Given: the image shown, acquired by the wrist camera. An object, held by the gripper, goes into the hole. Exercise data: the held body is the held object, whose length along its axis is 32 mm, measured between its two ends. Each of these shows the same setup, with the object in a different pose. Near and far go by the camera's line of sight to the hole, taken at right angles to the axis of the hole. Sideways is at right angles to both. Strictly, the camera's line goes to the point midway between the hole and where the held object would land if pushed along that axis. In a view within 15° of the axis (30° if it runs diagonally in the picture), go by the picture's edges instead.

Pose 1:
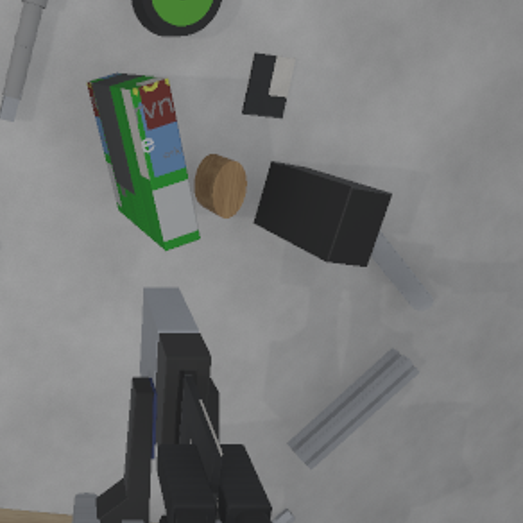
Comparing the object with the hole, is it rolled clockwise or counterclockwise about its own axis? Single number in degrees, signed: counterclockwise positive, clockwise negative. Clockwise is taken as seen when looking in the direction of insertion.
0.0
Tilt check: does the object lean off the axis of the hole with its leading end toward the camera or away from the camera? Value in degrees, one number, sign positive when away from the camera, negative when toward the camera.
0.0
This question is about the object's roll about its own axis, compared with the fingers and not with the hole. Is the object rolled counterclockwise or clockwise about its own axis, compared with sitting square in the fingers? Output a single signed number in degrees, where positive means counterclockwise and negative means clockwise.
0.0
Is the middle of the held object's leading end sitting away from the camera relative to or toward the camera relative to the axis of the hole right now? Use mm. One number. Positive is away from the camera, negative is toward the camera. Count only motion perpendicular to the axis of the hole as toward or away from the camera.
-0.2
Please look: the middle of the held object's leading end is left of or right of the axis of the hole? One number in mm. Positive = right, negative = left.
-0.1
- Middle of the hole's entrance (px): (185, 410)
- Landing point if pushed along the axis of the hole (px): (184, 409)
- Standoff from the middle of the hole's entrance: 0.2 mm

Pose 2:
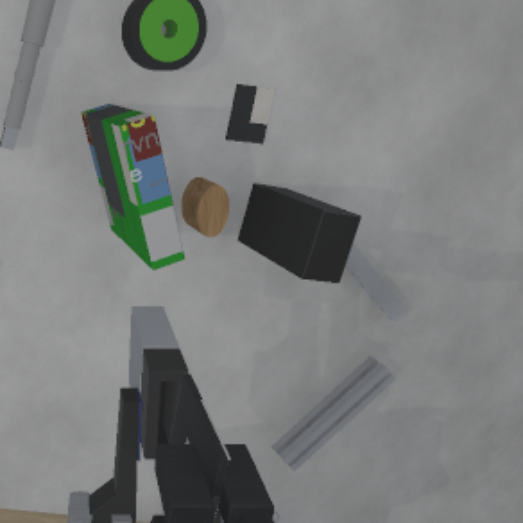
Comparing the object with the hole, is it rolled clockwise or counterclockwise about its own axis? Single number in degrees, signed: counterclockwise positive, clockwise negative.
-5.5
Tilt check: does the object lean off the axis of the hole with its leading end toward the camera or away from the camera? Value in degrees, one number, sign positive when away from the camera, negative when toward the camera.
-4.5
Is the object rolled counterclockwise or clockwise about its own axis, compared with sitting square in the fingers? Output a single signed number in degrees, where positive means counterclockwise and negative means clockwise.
-5.7
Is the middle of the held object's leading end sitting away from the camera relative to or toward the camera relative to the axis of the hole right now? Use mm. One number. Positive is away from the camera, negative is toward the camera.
-16.3
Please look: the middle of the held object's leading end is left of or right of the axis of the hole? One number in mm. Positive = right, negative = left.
4.7
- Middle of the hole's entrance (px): (166, 417)
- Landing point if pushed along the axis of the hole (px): (167, 372)
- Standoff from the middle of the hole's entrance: 18.3 mm

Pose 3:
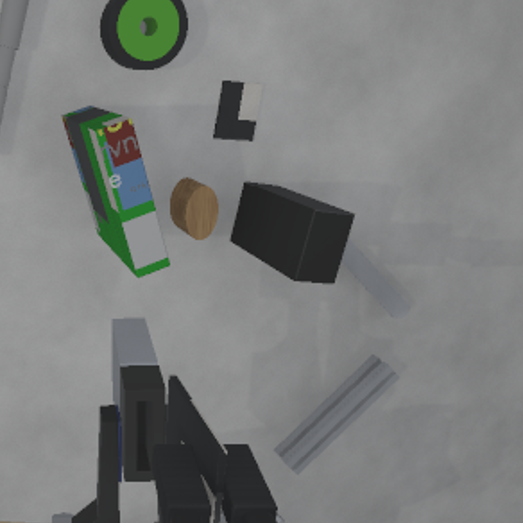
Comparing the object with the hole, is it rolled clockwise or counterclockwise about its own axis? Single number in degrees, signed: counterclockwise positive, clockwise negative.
-2.0
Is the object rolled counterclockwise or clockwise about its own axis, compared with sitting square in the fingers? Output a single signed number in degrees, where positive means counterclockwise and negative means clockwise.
0.0
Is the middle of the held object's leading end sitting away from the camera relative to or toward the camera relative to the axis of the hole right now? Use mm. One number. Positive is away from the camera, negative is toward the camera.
-15.0
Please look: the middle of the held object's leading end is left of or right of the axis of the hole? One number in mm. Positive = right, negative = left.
9.2
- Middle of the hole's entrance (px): (144, 437)
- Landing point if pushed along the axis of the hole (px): (164, 392)
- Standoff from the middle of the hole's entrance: 9.2 mm

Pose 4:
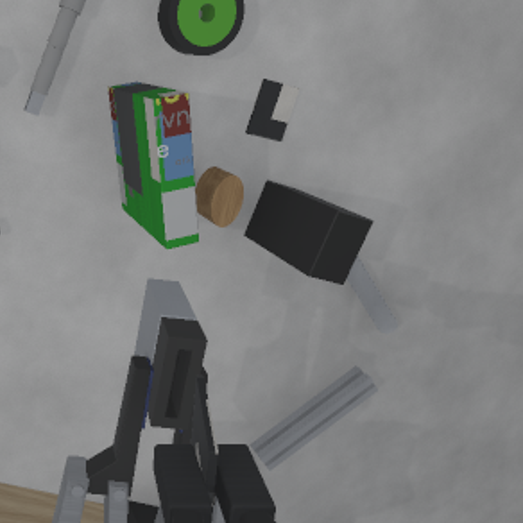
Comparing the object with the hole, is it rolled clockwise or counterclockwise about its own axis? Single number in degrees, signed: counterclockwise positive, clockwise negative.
6.7
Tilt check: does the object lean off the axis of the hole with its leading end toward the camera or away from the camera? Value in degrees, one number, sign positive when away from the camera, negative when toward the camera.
3.9
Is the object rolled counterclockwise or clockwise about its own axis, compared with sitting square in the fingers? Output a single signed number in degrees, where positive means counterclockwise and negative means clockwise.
-0.1
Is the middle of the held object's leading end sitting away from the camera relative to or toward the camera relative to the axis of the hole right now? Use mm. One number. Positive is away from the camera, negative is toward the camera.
-5.2
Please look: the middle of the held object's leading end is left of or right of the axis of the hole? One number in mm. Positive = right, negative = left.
2.7
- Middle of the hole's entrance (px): (178, 385)
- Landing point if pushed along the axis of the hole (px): (181, 370)
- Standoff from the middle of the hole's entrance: 21.3 mm

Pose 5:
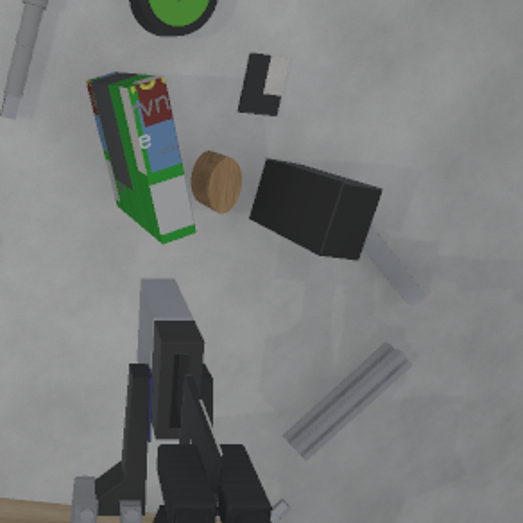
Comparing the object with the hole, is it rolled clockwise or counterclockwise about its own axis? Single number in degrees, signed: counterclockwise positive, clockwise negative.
0.0
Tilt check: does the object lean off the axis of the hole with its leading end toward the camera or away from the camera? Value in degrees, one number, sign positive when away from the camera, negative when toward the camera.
0.0
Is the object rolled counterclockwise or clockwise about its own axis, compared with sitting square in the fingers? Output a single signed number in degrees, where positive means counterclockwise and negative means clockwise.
0.0
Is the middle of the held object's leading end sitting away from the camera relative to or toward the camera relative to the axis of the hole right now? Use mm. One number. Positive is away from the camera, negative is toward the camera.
0.0
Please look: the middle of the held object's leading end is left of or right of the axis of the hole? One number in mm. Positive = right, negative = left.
0.0
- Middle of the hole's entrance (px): (179, 393)
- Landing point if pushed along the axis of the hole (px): (179, 393)
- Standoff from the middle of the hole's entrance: 8.1 mm

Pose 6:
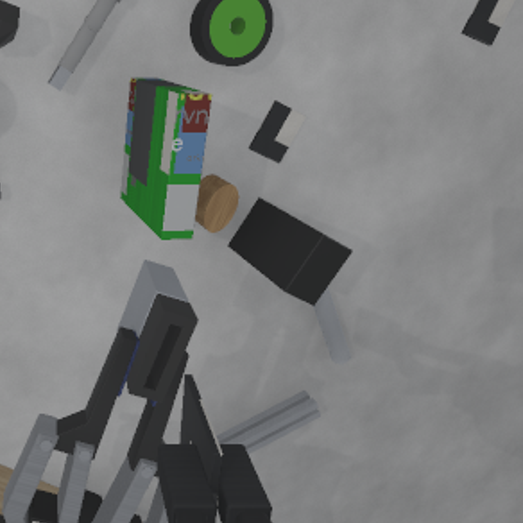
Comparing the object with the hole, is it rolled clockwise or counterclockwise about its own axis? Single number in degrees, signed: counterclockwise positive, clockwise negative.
17.8
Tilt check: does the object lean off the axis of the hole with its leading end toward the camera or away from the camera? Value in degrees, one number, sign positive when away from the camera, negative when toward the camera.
0.4
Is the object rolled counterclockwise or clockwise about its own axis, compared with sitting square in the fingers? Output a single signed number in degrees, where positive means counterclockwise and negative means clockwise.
0.0
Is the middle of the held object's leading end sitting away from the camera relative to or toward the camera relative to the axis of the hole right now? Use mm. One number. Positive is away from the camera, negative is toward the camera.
-2.4
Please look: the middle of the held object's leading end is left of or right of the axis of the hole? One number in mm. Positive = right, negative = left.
1.7
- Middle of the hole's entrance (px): (162, 358)
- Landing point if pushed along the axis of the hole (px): (165, 351)
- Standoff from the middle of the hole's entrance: 32.2 mm

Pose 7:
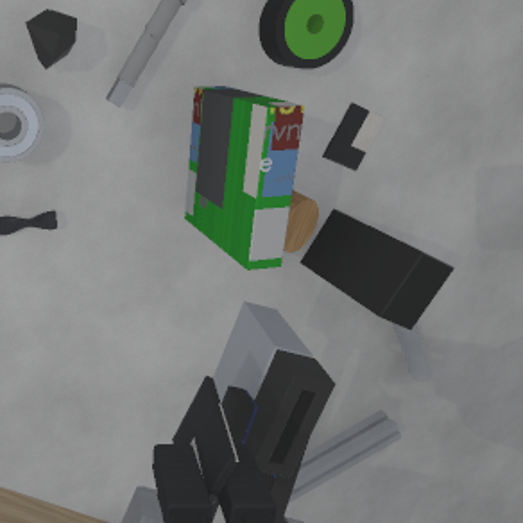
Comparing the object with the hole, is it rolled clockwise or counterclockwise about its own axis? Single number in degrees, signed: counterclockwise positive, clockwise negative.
-4.6
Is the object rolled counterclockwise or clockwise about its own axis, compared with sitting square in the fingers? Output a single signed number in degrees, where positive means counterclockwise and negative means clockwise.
-19.4
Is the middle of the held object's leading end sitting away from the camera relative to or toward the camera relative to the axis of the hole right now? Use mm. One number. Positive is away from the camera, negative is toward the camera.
-20.2
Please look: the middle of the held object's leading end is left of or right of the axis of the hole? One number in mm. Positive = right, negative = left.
-23.8
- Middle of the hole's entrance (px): (292, 428)
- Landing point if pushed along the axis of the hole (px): (191, 407)
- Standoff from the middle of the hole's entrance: 0.7 mm

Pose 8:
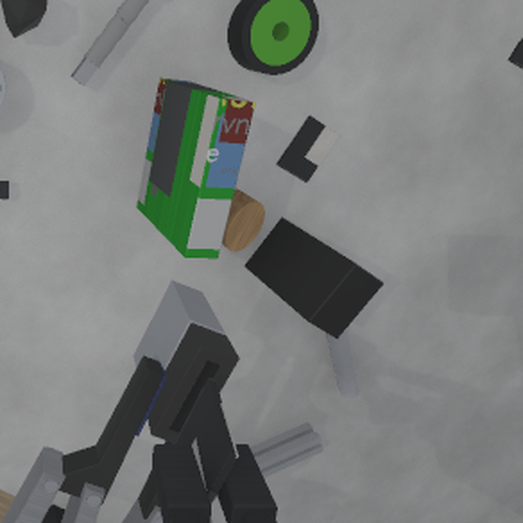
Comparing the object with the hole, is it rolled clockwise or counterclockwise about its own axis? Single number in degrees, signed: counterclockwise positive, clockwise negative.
2.3
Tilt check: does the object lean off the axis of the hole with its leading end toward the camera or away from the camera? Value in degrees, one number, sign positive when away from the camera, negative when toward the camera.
3.6
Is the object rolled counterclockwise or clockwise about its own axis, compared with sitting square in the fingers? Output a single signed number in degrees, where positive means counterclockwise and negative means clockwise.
-20.1
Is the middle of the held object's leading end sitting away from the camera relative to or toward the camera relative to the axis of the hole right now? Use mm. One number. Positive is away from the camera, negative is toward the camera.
-1.4
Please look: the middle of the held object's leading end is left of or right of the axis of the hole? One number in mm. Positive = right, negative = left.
-1.4
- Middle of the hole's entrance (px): (194, 398)
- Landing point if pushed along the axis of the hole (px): (188, 396)
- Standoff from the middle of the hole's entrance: 7.4 mm
